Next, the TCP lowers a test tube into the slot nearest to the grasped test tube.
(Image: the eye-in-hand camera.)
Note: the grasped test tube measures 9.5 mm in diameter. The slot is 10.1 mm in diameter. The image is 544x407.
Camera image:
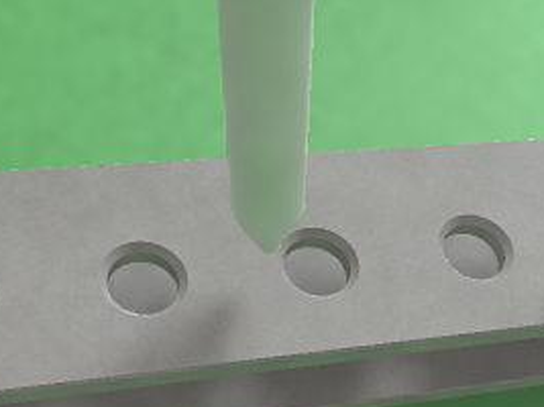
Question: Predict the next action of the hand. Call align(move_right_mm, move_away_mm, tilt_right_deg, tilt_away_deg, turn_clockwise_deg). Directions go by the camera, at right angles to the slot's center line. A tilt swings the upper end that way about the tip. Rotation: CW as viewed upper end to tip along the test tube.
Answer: align(7.5, 4.7, 10, 2, 0)
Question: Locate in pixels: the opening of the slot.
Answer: [318, 262]
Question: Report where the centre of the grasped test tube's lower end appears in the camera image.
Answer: [267, 246]
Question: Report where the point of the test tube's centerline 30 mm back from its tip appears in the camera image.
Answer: [266, 67]
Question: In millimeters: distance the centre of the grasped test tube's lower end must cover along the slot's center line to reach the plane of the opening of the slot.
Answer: 6 mm
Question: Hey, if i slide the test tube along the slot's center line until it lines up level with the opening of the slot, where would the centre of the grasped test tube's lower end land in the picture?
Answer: [260, 269]
